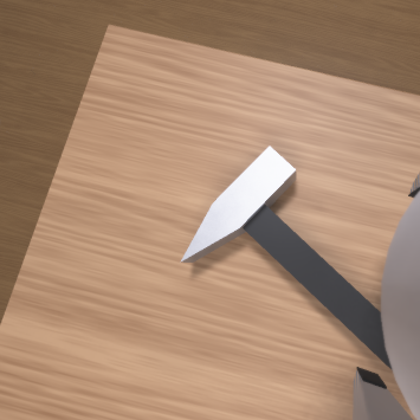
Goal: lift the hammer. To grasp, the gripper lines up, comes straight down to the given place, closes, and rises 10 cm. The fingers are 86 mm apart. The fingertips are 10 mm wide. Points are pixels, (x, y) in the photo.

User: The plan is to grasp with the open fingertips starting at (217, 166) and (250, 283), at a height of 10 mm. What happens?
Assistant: It's held firmly, and lifts cleanly.
